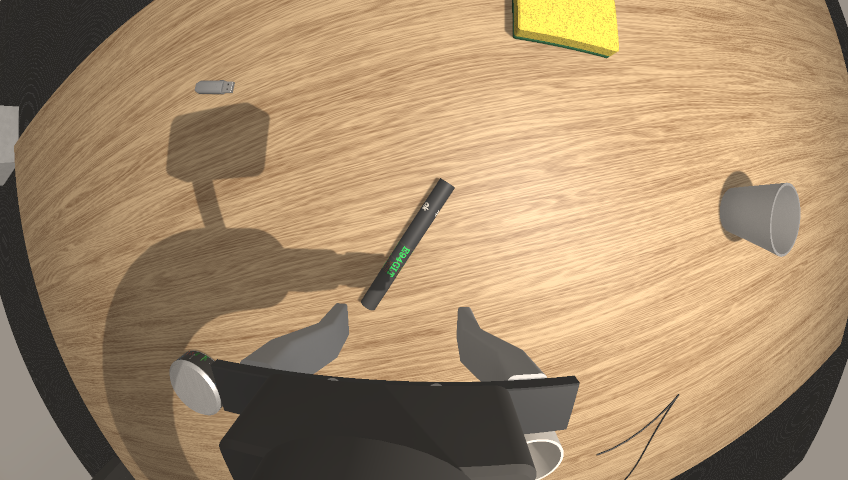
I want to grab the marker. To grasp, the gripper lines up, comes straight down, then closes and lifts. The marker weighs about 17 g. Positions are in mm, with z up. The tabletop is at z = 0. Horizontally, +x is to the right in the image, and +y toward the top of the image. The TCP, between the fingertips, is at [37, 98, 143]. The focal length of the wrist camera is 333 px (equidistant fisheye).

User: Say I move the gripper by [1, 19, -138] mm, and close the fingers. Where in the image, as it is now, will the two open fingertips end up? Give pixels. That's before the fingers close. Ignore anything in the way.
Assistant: [382, 240] and [446, 241]

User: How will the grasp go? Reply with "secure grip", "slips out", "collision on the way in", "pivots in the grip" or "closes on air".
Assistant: secure grip
